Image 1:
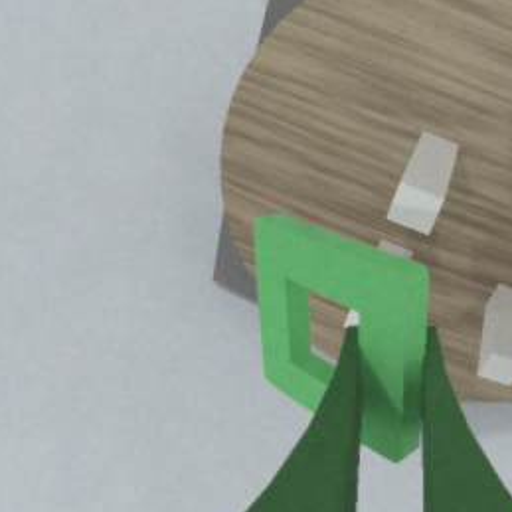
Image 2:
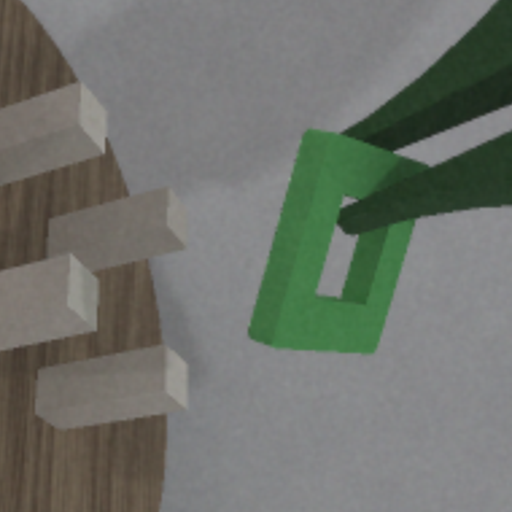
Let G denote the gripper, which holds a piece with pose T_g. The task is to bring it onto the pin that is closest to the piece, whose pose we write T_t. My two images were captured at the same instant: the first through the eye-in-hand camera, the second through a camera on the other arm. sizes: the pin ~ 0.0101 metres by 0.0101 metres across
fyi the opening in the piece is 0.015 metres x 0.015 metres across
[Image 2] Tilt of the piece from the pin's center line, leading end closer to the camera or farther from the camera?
farther

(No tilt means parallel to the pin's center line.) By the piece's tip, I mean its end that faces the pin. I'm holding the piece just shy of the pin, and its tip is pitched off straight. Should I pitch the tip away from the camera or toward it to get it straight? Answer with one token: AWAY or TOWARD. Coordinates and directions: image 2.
TOWARD

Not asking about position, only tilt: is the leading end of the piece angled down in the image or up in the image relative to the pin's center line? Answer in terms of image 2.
up

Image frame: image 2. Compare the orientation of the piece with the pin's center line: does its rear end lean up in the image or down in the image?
down

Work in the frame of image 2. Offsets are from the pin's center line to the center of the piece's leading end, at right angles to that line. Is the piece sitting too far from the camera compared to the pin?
No

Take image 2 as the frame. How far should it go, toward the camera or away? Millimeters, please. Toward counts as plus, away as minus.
-4 mm

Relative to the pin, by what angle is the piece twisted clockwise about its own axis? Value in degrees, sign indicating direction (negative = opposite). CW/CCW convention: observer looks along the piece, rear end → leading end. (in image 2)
-23

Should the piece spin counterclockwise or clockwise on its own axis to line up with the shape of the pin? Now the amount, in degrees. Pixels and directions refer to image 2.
clockwise, 23°

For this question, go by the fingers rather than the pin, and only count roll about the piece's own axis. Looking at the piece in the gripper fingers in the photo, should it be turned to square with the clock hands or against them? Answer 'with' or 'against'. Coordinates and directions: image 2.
against

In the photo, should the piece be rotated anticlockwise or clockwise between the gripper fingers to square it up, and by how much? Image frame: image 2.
It should be rotated 2° anticlockwise between the fingers.

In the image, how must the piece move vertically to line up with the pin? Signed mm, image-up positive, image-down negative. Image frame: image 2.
+1 mm

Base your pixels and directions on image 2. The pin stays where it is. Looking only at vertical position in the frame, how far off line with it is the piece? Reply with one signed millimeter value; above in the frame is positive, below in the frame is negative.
-1 mm
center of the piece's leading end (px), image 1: (343, 330)
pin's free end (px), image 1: (414, 209)
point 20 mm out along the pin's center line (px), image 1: (394, 262)
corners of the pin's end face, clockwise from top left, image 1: (400, 181), (444, 199), (428, 235), (386, 218)
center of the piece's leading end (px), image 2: (329, 245)
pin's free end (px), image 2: (83, 292)
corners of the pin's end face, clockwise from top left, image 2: (70, 253), (98, 280), (96, 330), (67, 305)
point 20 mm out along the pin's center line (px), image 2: (191, 267)
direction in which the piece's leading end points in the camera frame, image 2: [-0.66, -0.28, 0.69]
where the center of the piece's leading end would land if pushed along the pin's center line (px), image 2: (74, 303)
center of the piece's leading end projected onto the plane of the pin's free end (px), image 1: (403, 193)
